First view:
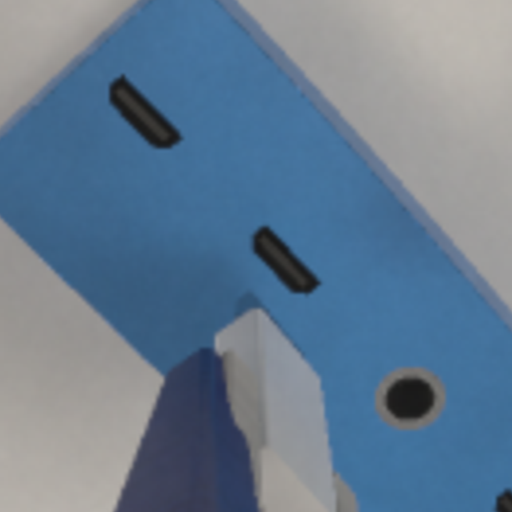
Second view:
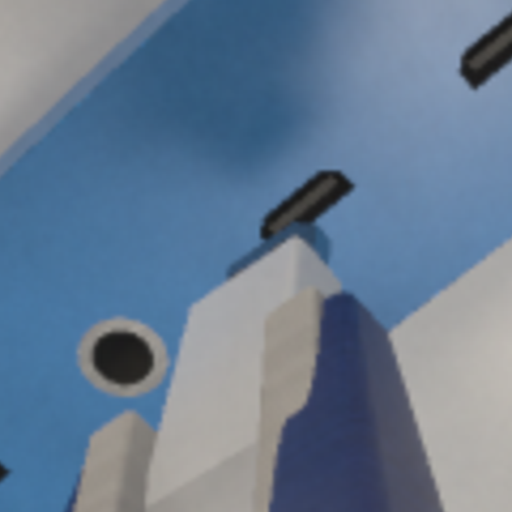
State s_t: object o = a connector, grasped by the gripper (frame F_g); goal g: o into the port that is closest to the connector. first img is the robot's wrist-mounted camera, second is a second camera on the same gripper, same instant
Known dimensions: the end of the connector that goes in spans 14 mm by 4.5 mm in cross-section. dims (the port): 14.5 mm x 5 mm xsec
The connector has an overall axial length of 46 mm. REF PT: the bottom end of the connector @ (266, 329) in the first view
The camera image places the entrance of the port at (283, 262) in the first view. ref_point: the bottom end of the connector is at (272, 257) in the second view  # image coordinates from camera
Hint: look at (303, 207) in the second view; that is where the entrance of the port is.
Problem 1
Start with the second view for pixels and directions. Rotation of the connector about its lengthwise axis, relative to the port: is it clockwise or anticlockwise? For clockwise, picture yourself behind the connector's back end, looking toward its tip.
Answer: clockwise
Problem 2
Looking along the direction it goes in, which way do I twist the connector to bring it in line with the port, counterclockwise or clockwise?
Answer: Twist it 4° counterclockwise.
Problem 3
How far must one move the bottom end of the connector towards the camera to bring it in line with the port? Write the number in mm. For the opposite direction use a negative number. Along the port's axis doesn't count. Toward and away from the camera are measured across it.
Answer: -2.6
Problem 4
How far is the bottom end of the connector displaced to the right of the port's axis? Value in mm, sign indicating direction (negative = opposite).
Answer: -3.1
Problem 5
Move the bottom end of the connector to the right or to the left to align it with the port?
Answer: right
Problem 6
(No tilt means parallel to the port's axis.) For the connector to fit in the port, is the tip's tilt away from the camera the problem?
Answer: No
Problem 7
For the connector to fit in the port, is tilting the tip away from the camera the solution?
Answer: Yes
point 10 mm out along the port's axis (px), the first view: (284, 286)
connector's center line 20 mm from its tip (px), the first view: (270, 395)
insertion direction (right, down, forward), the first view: [0.05, -0.47, 0.88]
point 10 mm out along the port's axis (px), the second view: (300, 241)
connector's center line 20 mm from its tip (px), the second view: (256, 348)
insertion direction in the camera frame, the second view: [0.04, -0.51, 0.86]
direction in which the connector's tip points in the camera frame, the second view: [0.07, -0.53, 0.84]
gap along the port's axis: 20.1 mm
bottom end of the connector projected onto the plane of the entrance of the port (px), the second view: (280, 187)
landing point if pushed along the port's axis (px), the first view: (265, 278)
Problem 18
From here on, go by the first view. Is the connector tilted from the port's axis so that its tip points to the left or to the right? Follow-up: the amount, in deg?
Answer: 2° left
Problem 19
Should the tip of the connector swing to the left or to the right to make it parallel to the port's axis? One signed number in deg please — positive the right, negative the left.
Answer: 2
